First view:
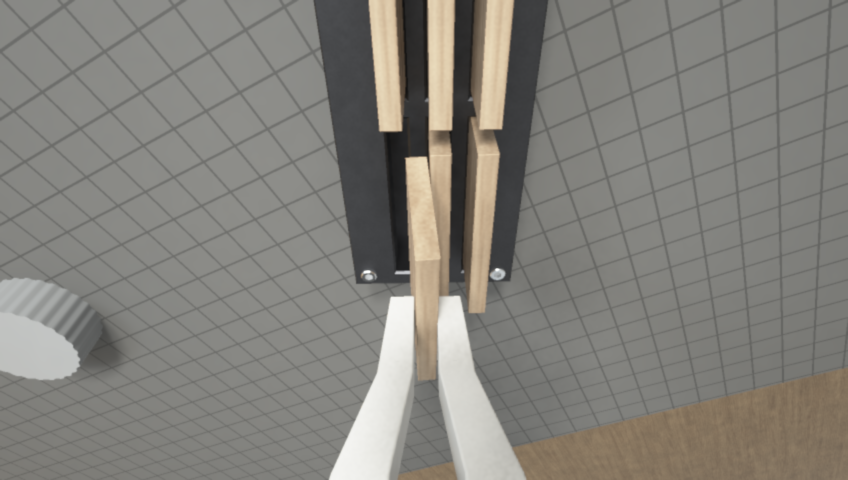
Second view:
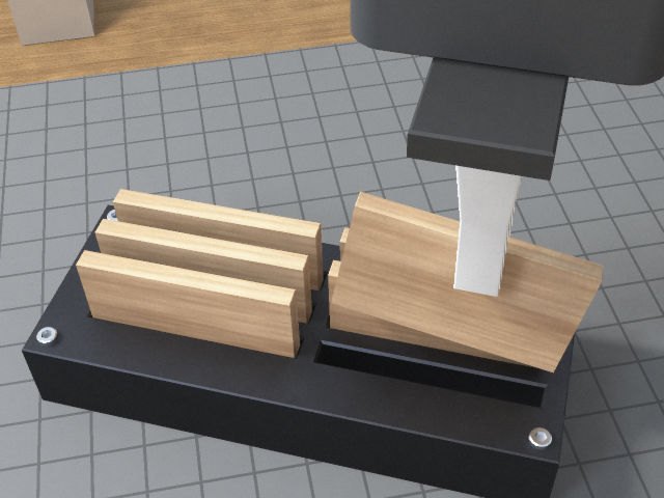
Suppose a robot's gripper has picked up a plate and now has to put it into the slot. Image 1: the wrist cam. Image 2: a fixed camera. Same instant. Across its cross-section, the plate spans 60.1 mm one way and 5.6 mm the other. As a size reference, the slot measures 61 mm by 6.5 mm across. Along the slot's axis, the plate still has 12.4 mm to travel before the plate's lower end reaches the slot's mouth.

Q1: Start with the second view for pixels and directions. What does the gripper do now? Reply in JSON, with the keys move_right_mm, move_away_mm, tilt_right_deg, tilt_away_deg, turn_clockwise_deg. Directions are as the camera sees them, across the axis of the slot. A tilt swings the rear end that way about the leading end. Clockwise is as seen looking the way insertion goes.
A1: {"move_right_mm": -2.6, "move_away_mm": -5.3, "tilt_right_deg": -10, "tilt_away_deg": -3, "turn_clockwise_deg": 0}
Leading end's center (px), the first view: [417, 232]
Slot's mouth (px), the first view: [401, 205]
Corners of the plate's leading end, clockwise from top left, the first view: [405, 157], [426, 156], [426, 287], [410, 288]
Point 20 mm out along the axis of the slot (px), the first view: [398, 243]
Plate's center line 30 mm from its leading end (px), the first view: [425, 313]
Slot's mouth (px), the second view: [429, 373]
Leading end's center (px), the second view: [442, 330]
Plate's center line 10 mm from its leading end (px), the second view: [452, 305]
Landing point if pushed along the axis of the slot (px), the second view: [440, 358]
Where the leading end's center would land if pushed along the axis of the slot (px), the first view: [417, 209]
